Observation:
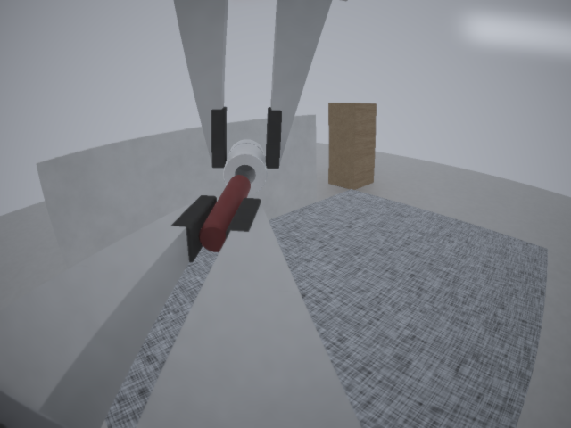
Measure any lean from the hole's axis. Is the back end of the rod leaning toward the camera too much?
No
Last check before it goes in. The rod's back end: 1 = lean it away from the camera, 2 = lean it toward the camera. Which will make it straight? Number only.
2
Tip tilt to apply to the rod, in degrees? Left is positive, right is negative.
+8°
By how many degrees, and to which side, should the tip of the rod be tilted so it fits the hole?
8° to the left
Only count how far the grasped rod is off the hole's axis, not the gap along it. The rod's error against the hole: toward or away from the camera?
Away
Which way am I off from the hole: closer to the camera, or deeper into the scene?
Deeper into the scene.
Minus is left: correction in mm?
2 mm
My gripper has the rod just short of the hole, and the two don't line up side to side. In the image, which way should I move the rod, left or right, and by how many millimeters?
Right, 2 mm
